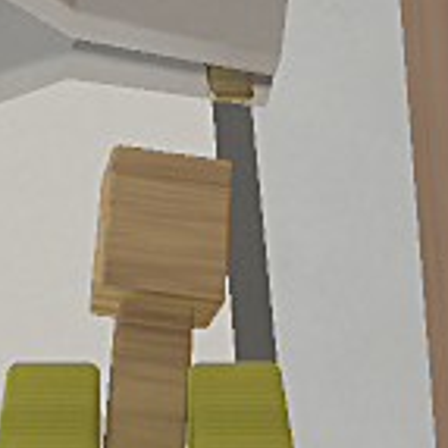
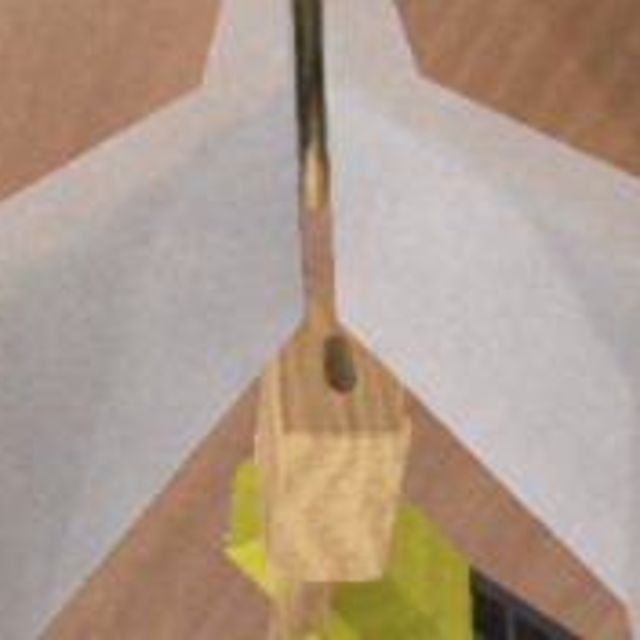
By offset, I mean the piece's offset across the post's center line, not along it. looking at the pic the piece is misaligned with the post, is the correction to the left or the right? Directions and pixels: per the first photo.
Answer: to the right

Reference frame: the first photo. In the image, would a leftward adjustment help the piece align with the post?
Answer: No

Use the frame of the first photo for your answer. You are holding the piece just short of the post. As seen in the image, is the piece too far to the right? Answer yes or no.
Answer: No

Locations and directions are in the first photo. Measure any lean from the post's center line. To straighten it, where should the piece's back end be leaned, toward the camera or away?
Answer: It should be leaned toward the camera.

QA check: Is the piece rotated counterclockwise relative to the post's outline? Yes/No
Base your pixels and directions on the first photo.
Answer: No

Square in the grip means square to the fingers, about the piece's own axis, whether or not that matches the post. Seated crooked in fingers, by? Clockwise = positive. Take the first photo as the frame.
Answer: +10°

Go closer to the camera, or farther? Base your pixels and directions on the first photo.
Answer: Farther.

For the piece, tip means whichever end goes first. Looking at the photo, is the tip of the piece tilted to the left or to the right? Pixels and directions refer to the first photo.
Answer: To the right.

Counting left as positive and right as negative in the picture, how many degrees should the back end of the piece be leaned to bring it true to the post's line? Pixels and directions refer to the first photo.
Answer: -8°

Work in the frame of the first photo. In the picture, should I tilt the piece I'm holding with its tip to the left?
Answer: Yes
